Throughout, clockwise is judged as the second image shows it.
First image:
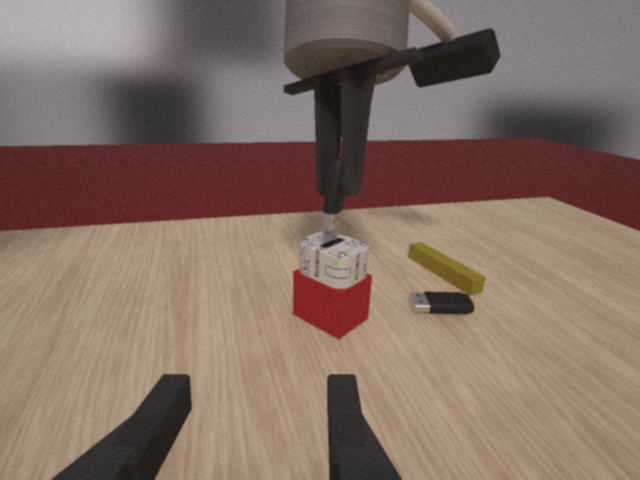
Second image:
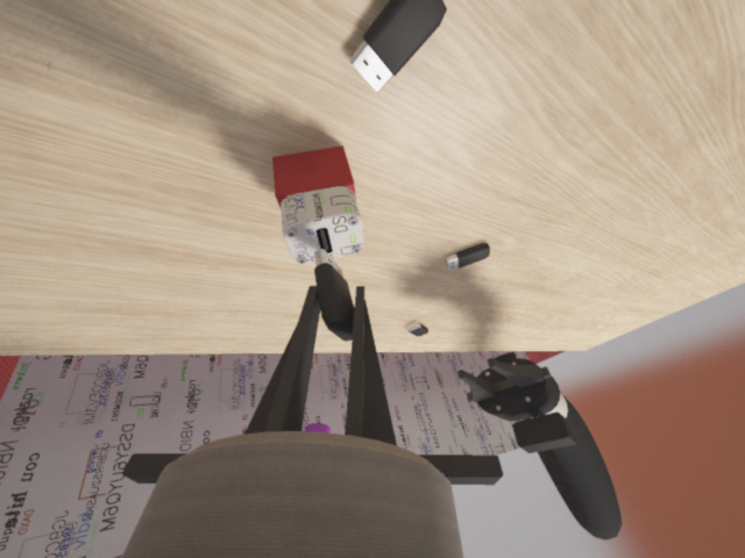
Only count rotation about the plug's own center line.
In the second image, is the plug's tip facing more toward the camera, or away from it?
Away

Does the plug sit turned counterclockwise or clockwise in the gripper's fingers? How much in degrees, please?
Counterclockwise, 26 degrees
